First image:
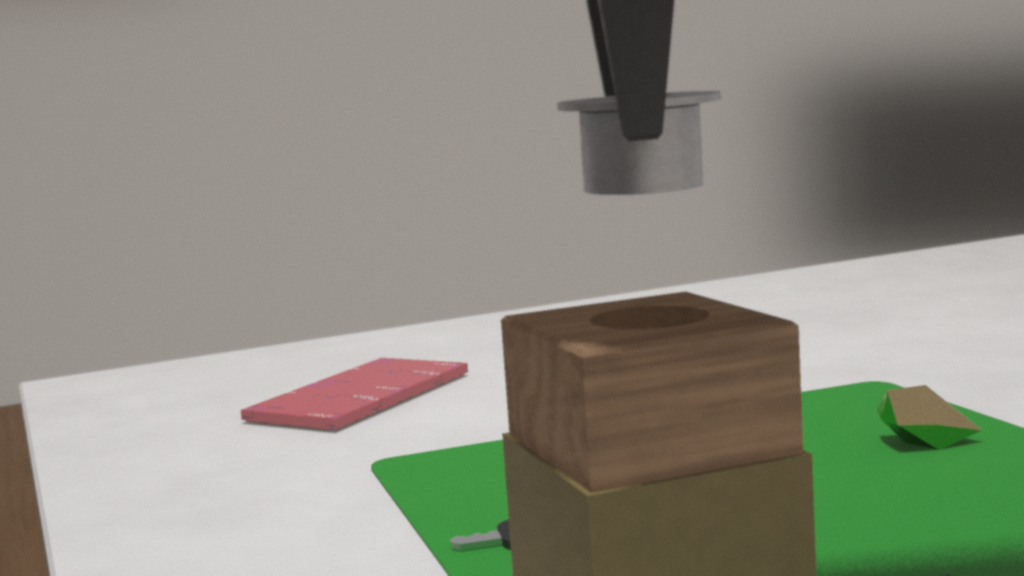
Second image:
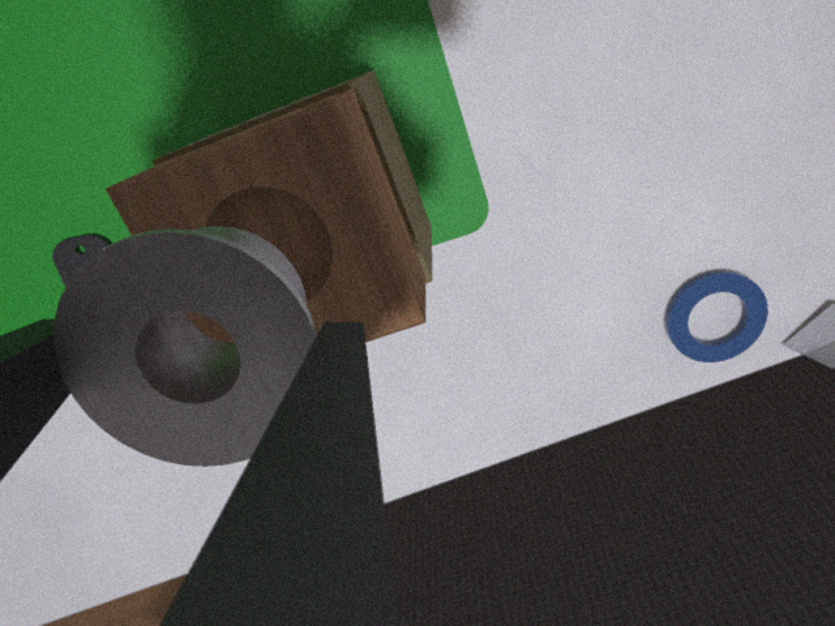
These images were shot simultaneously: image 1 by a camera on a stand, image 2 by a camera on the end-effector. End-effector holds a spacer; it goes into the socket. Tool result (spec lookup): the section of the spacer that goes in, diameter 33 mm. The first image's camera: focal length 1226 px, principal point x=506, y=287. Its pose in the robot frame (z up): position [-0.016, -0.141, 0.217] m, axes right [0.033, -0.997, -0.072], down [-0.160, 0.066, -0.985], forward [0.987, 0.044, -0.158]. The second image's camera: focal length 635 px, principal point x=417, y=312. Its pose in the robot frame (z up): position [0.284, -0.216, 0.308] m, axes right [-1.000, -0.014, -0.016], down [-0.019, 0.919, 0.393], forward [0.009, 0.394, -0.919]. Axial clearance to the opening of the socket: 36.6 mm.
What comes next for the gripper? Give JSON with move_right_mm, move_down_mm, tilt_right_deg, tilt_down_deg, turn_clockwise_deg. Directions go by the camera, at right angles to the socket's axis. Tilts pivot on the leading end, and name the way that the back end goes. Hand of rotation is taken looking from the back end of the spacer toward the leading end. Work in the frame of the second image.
{"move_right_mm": 0.0, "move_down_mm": 0.3, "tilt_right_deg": -2, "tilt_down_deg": 0, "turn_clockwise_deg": 0}
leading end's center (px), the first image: x=643, y=187
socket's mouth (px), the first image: x=649, y=316
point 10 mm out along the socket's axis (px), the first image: x=647, y=281
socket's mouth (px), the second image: x=267, y=251
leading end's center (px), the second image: x=226, y=303
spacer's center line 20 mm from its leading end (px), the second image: x=196, y=346
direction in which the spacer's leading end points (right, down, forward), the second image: [-0.01, -0.39, 0.92]
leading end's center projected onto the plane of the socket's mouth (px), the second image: x=267, y=250
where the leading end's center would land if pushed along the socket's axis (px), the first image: x=650, y=316
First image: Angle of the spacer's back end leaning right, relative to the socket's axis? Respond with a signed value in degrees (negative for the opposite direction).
0
